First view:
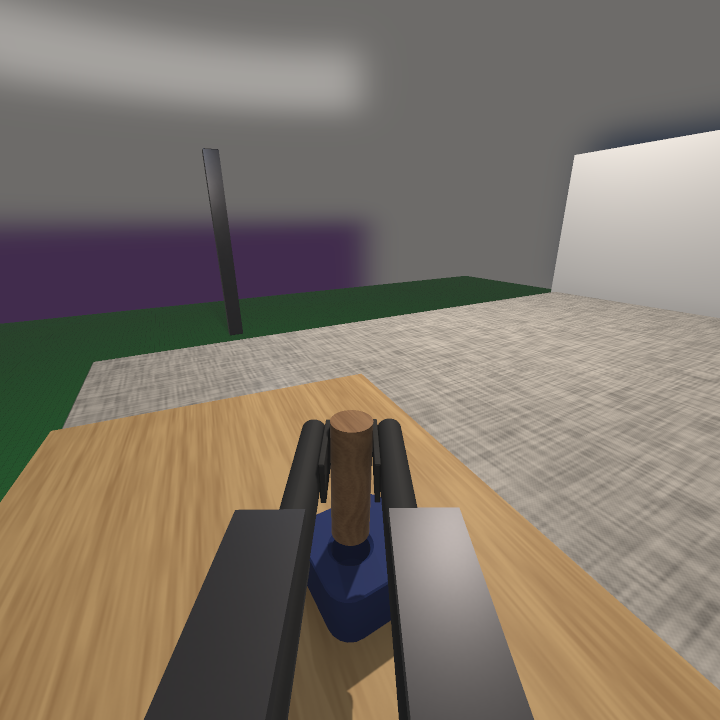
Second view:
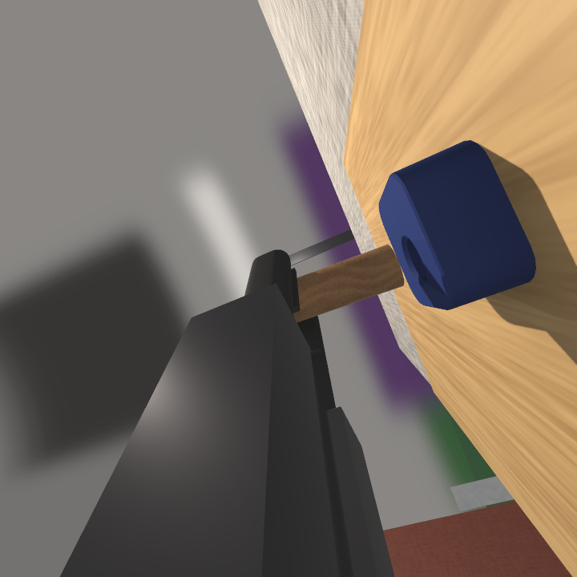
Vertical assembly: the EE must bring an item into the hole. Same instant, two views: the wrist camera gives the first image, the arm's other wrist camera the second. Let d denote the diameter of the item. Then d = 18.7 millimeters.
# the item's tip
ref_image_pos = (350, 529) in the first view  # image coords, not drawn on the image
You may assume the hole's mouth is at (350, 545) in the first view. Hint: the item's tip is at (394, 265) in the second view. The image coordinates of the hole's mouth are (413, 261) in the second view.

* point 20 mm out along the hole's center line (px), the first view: (349, 513)
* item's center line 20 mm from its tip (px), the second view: (348, 281)
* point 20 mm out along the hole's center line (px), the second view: (366, 279)
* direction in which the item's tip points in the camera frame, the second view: [0.93, -0.34, -0.16]
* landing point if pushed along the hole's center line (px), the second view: (410, 259)
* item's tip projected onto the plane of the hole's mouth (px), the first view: (350, 540)
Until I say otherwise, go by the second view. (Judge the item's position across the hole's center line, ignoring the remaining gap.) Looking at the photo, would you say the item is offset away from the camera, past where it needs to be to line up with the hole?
Yes
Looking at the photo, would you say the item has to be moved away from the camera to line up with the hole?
No
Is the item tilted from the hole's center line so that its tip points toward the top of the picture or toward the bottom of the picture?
down
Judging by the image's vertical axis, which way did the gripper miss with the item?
Up
